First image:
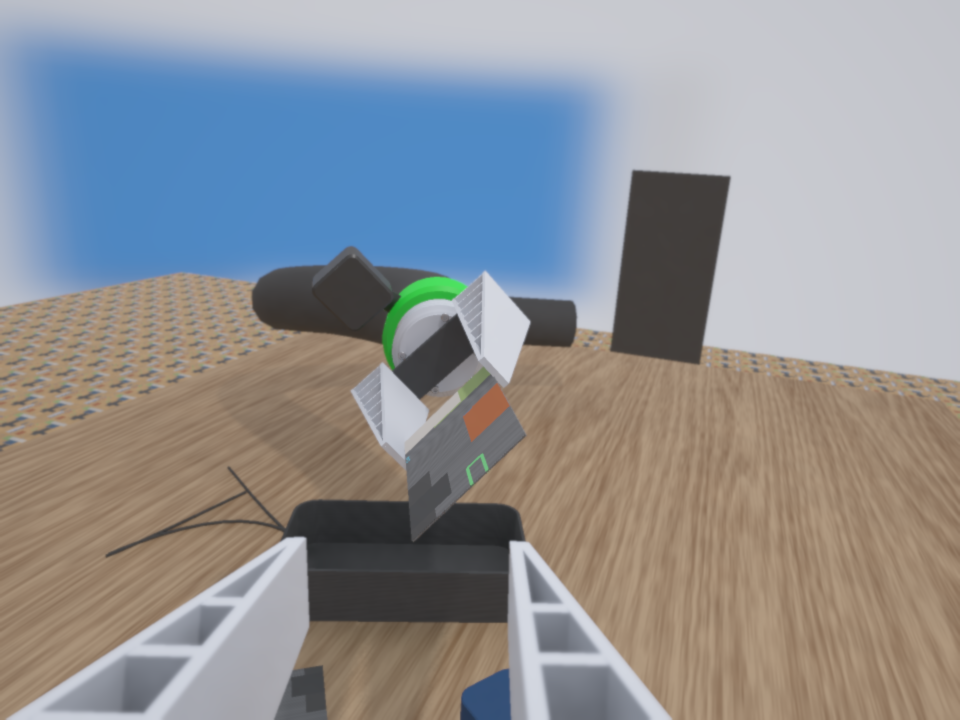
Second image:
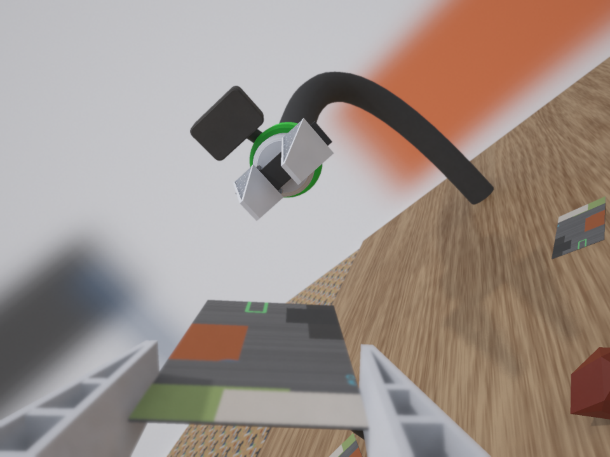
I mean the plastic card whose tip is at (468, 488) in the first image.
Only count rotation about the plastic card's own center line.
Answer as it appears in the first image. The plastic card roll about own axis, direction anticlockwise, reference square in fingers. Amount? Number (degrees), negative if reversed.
2
